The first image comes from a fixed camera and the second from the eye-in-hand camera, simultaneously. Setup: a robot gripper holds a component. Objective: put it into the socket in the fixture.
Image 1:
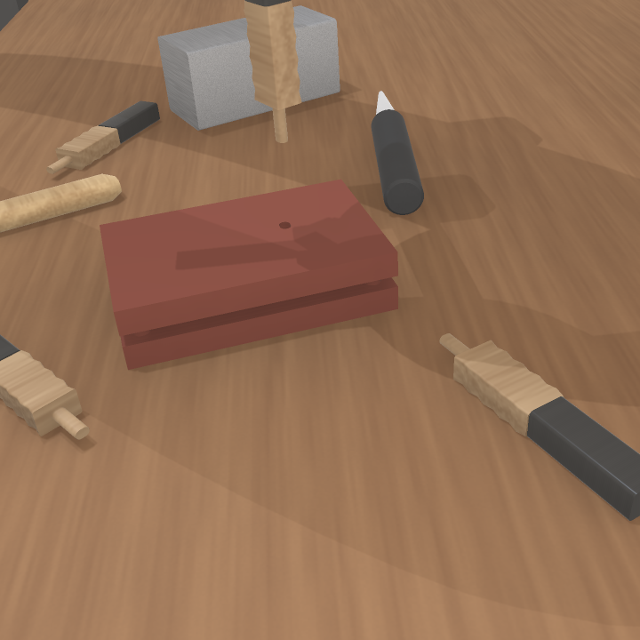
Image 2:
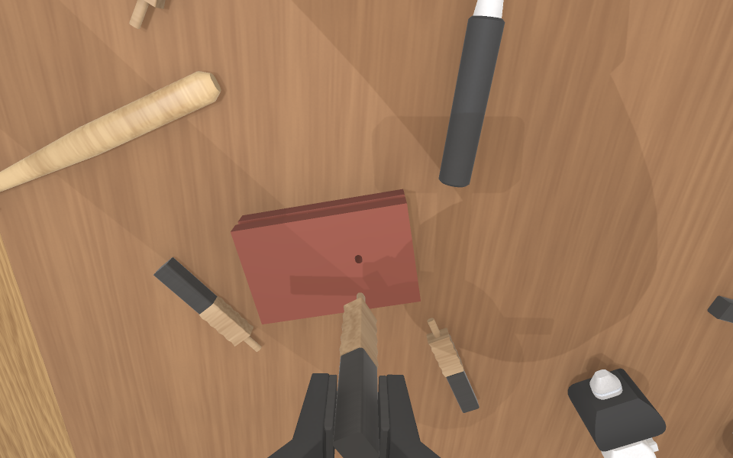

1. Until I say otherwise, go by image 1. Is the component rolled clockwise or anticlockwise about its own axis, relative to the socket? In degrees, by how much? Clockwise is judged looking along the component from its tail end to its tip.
Hard to tell from this view: probably between 2 degrees anticlockwise and 33 degrees anticlockwise. I'd look again from closer, or from another side.
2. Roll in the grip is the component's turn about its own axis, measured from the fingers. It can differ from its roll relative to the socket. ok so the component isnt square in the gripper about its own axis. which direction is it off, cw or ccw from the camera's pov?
ccw
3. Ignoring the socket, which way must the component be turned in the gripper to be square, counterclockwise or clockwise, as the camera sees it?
It must be turned clockwise in the gripper.
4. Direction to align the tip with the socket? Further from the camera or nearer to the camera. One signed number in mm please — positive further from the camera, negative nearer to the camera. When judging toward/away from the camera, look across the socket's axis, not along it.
1.7
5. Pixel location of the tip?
(281, 140)
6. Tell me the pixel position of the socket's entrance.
(285, 225)
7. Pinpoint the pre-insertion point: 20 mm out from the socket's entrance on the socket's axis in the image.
(278, 159)
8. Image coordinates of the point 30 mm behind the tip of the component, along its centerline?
(270, 23)
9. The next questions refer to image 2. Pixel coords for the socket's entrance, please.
(358, 259)
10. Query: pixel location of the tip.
(360, 296)
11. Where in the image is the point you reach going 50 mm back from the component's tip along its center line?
(357, 402)
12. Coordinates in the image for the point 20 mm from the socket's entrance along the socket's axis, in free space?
(357, 283)
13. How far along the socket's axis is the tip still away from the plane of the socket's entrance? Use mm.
26.0 mm
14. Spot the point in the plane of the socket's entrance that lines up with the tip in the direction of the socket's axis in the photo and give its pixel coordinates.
(361, 262)
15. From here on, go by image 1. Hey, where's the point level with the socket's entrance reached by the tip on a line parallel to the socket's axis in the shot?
(290, 227)
